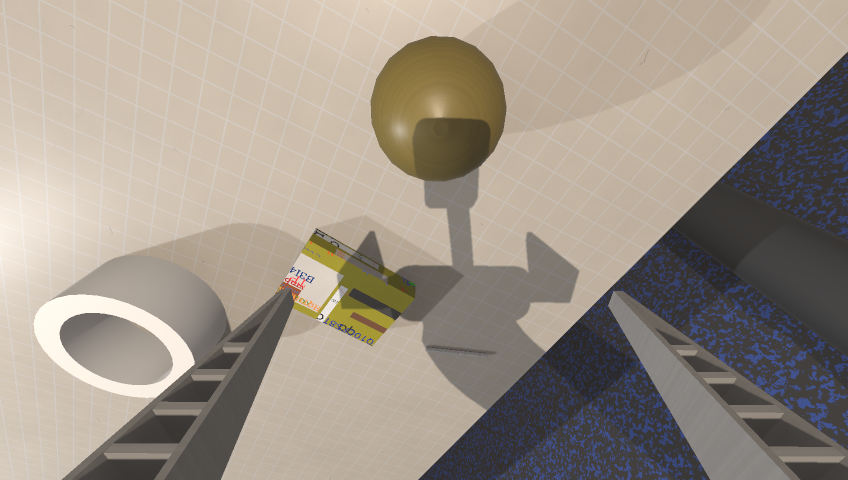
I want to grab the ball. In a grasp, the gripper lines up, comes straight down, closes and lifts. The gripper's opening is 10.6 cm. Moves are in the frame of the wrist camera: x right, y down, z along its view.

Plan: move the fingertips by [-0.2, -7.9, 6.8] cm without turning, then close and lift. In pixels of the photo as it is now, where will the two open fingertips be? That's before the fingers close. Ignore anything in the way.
[337, 126] and [536, 127]

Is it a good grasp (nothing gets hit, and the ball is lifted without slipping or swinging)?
Yes
